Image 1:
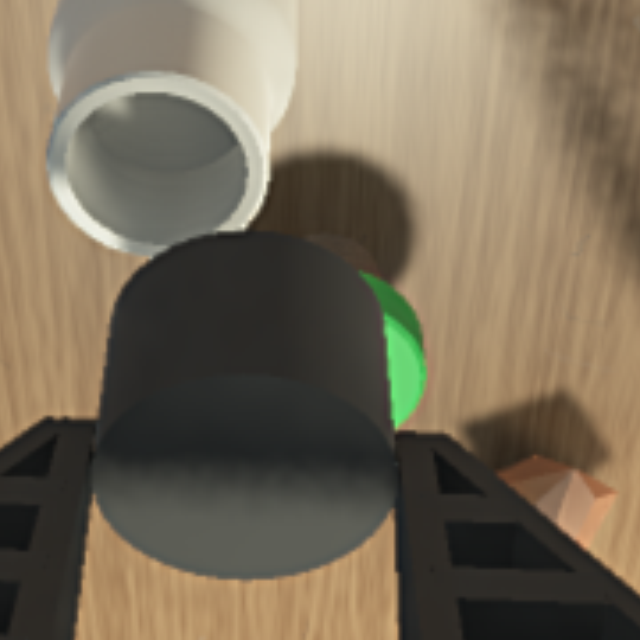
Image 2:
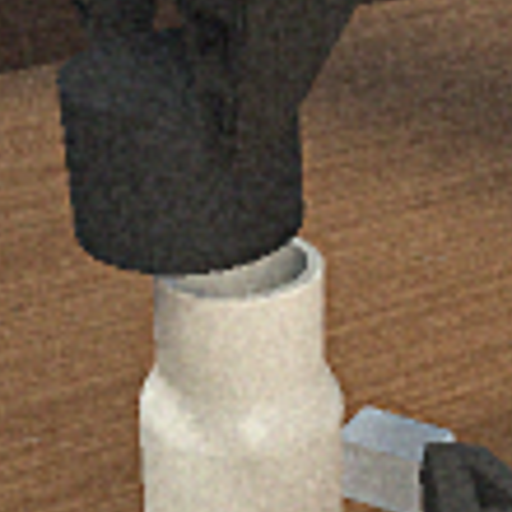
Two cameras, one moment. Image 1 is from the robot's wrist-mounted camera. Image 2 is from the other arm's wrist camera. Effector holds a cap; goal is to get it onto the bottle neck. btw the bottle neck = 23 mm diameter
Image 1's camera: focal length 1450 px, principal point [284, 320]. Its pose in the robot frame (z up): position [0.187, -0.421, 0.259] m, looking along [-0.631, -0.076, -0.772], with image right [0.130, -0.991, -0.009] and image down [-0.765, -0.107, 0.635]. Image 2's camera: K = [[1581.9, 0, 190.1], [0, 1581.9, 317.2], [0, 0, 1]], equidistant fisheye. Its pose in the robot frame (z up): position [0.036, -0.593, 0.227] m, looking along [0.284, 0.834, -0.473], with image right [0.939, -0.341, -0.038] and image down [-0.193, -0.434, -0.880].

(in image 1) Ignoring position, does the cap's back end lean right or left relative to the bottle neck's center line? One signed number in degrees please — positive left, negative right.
-1

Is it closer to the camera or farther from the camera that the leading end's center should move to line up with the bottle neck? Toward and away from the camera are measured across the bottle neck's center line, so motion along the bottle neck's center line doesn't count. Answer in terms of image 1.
Closer

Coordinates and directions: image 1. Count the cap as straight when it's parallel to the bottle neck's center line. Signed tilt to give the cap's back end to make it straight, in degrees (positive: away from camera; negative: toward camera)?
-2°

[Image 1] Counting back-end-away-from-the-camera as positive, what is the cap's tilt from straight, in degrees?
2 degrees

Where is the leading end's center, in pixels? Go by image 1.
[247, 336]

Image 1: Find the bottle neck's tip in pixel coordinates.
[157, 171]

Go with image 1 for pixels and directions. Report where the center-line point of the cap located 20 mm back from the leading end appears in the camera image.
[244, 484]

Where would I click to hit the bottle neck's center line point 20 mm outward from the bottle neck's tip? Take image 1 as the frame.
[140, 292]

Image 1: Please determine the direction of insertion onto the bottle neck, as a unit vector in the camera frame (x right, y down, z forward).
[0.01, -0.64, 0.77]

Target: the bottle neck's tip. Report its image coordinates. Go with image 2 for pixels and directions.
[237, 262]

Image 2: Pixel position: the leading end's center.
[188, 221]

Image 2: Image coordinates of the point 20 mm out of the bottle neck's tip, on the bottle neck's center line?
[233, 121]

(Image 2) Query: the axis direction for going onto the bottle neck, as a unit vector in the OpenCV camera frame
[0.04, 0.88, 0.47]

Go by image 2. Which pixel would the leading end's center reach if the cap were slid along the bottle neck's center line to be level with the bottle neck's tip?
[192, 312]

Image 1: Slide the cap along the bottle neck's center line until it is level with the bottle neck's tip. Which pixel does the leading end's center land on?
[251, 261]
